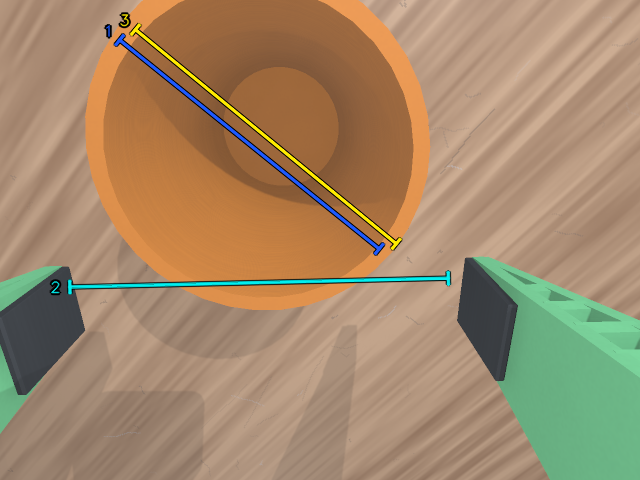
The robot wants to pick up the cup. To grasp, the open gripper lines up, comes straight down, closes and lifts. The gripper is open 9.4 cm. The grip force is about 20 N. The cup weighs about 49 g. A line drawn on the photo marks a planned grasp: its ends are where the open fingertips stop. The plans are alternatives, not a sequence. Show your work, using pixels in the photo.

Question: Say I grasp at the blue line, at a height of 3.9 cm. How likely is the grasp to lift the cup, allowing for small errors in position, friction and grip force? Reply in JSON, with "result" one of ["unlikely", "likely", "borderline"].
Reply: Open fingertips: [119, 40] and [379, 248]
Way in: clear.
The fingers overlap it by 3.5 cm from their tips.
Width at the pads: 6.6 cm
Once gripped, the pads press on it head-on.
Weight: about 49 g
Center of mass: [275, 139], 0.5 cm horizontally from the middle of where it's gripped
The pads can hold that.
Answer: {"result": "likely"}

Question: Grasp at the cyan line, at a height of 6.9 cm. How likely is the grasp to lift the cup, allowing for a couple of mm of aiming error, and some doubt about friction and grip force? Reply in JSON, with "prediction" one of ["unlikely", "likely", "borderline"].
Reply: Open fingertips: [69, 286] and [448, 278]
Way in: clear.
The fingers overlap it by 0.6 cm from their tips.
They meet a corner or a slope.
That's too steep for friction to hold.
Answer: {"prediction": "unlikely"}
